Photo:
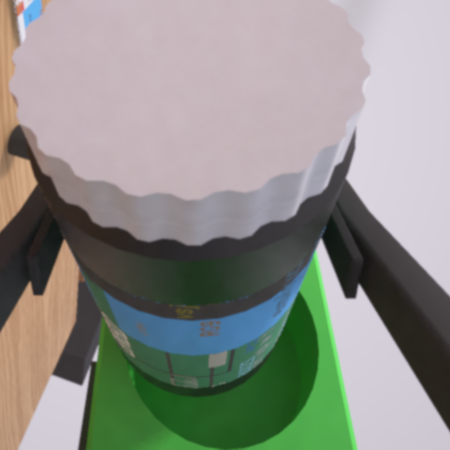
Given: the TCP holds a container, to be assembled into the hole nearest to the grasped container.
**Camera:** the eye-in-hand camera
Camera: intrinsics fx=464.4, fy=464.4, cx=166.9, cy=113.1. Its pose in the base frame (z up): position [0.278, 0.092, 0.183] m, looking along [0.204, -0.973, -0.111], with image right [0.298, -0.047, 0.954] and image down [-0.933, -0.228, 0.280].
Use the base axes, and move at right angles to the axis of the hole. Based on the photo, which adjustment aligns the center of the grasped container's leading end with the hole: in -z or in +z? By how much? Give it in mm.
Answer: +z, 10.2 mm
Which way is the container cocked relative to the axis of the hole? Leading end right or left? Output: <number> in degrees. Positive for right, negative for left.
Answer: 1
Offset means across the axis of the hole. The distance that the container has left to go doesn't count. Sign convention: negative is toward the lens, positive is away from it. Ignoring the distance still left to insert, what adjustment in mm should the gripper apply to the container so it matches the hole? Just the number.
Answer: -9.1
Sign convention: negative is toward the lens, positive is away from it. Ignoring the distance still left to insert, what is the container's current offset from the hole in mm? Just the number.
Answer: 9.1
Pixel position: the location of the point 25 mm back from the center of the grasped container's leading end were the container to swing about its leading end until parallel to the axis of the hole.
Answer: (194, 266)
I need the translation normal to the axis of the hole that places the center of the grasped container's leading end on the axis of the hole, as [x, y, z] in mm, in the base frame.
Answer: [-5.8, 5.0, 10.2]
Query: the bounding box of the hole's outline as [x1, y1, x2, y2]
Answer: [124, 244, 318, 448]
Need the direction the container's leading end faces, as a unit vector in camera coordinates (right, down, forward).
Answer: [0.06, 0.66, 0.75]
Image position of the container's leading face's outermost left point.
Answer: (117, 292)
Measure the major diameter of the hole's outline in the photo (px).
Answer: 208 px
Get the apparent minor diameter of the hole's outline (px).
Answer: 190 px
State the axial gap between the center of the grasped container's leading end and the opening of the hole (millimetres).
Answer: 1.3 mm
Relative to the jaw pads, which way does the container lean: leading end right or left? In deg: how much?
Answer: right, 1 deg
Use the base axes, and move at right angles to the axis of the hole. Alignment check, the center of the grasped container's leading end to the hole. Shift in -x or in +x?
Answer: -x
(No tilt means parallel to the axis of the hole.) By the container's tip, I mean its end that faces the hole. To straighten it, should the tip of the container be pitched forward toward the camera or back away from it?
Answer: The tip should be pitched forward toward the camera.
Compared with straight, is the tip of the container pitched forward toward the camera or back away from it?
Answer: The tip is pitched back away from the camera.
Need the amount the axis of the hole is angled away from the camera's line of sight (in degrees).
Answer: 18 deg
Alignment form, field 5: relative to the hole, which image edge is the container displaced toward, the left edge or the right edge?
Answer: Left edge
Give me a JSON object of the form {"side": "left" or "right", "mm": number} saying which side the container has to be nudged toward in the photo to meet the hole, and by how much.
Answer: {"side": "right", "mm": 8.9}
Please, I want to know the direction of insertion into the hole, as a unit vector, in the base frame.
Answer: [-0.48, -0.86, 0.15]
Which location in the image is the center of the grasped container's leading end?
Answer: (194, 299)
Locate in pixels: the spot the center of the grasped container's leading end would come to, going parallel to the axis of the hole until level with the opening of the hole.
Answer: (194, 301)
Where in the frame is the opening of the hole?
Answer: (219, 332)
